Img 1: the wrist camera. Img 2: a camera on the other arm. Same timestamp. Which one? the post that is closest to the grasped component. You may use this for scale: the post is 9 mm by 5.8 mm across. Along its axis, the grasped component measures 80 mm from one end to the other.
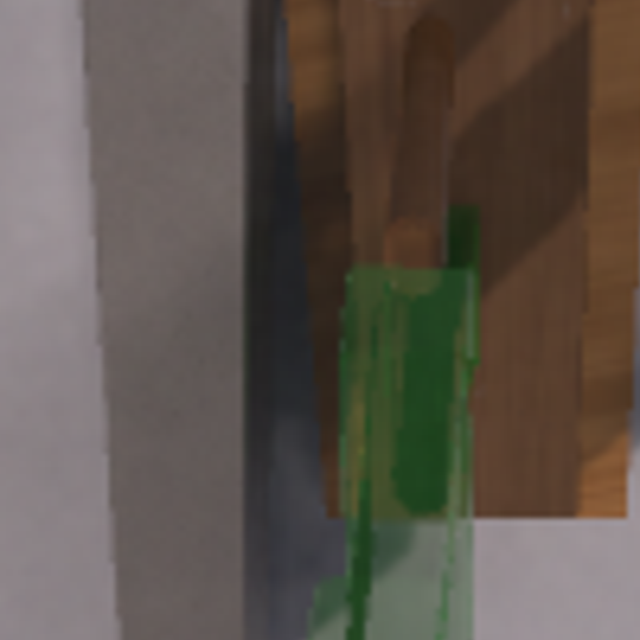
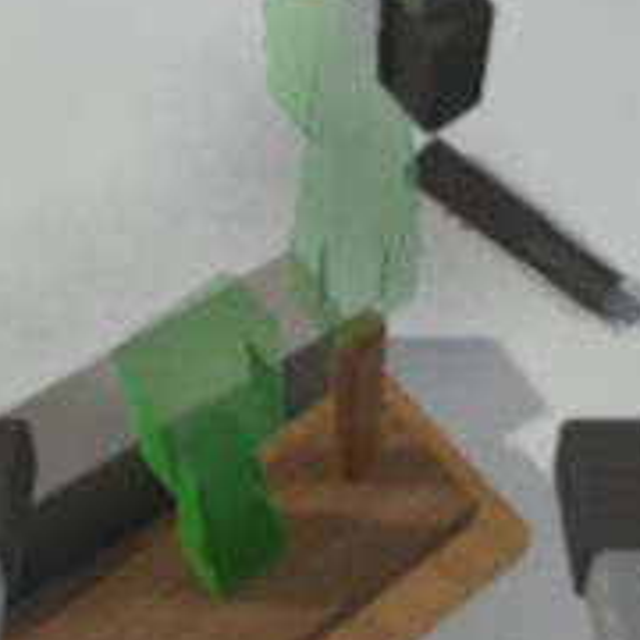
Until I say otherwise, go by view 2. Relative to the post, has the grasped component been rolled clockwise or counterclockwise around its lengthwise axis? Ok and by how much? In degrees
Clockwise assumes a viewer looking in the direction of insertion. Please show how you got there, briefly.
Across its leading end, its midline runs from [310, 323] to [393, 270]
Matched to the post, that would run from [311, 325] to [391, 268]
So it's rolled about 2° clockwise
Final answer: clockwise, 2°

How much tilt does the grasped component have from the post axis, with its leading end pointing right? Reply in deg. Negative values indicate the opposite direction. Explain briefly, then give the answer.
Leading end at [352, 296]
50 mm back along its center line: [362, 76]
If it were straight, that would be at [356, 70]
The difference has a component of 5.7 px right
At about 9.07 px/mm, that's 5.7 / 9.07 = 0.6 mm
Its back end leans asin(0.6 / 50) = 1° that way, so its leading end points left
Final answer: -1

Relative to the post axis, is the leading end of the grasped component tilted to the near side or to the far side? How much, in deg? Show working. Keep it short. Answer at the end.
Leading end at [352, 296]
50 mm back along its center line: [362, 76]
If it were straight, that would be at [356, 70]
The difference has a component of 5.3 px to the near side
At about 7.28 px/mm, that's 5.3 / 7.28 = 0.7 mm
Its back end leans asin(0.7 / 50) = 1° that way, so its leading end points to the far side
Final answer: far side, 1°
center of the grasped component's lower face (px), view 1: [407, 334]
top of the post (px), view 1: [413, 261]
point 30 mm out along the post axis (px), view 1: [398, 430]
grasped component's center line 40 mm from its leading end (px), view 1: [395, 596]
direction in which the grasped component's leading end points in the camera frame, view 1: [0.03, -0.67, 0.74]
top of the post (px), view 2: [359, 329]
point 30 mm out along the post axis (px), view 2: [363, 219]
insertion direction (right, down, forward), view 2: [0.03, 0.43, 0.90]
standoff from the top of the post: 11.4 mm
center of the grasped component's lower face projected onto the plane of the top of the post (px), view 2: [351, 334]
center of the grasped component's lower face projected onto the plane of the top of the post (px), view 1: [412, 275]

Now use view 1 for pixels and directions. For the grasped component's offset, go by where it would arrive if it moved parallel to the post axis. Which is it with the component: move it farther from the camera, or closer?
Move it closer to the camera, 1.5 mm.

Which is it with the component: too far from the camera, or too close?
Too far from the camera, 1.5 mm.
